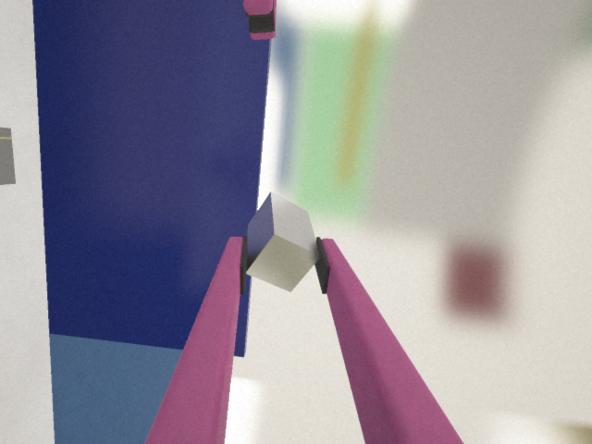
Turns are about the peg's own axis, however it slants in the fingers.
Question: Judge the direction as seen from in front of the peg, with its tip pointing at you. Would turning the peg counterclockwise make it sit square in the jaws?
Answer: no

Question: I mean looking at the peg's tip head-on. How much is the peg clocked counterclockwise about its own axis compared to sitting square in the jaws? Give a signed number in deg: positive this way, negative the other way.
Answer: 29

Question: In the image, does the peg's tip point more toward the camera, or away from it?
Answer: away
